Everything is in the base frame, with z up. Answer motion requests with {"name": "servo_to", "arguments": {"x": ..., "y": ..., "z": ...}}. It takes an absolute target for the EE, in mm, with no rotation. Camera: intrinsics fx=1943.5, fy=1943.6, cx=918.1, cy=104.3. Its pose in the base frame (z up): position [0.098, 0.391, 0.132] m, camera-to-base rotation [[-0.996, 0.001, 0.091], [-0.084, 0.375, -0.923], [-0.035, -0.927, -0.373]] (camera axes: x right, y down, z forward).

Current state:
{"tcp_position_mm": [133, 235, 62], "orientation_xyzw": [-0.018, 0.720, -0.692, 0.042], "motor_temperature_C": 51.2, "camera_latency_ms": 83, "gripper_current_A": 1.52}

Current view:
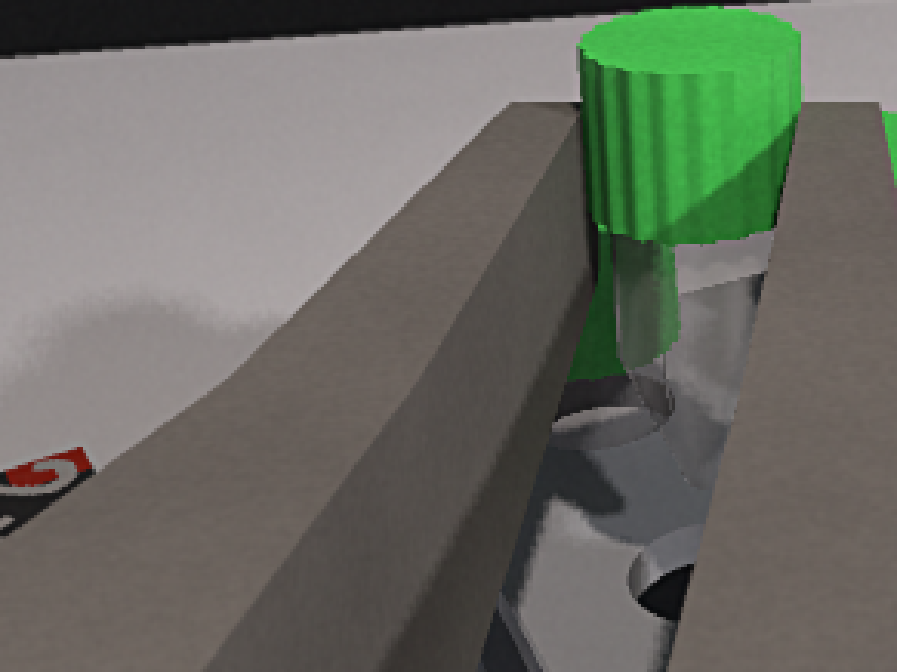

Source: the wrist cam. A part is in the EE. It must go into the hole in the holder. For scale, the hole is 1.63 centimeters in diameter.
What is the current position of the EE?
[133, 235, 62]
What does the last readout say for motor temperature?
51.2 C
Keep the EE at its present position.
{"name": "servo_to", "arguments": {"x": 133, "y": 235, "z": 62}}
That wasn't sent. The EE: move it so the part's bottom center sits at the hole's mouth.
{"name": "servo_to", "arguments": {"x": 133, "y": 235, "z": 52}}
